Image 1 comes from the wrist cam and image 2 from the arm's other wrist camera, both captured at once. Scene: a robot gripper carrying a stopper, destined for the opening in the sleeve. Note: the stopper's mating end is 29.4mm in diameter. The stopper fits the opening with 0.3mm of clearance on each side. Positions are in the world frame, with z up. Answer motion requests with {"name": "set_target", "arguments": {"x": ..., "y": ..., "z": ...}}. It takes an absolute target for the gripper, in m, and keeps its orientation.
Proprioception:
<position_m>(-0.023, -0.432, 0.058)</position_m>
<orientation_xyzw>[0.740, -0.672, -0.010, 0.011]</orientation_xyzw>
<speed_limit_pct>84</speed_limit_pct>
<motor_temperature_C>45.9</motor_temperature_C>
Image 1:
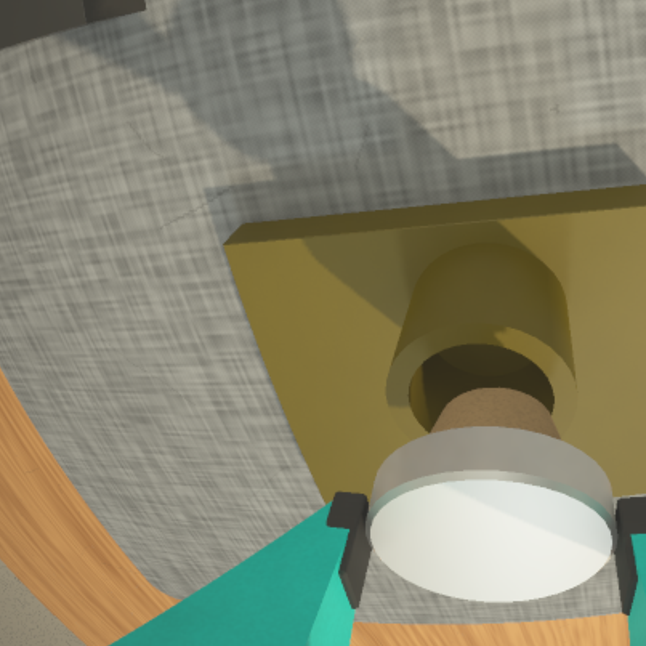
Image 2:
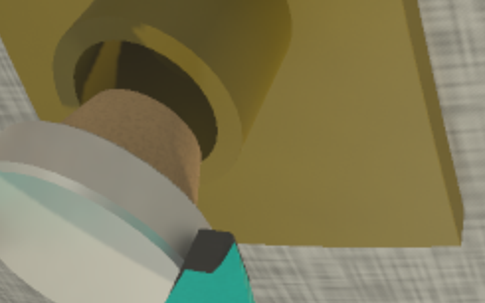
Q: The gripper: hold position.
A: {"name": "set_target", "arguments": {"x": -0.023, "y": -0.432, "z": 0.058}}
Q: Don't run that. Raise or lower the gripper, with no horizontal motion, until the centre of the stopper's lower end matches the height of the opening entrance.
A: {"name": "set_target", "arguments": {"x": -0.023, "y": -0.432, "z": 0.050}}
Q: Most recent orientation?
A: [0.740, -0.672, -0.010, 0.011]
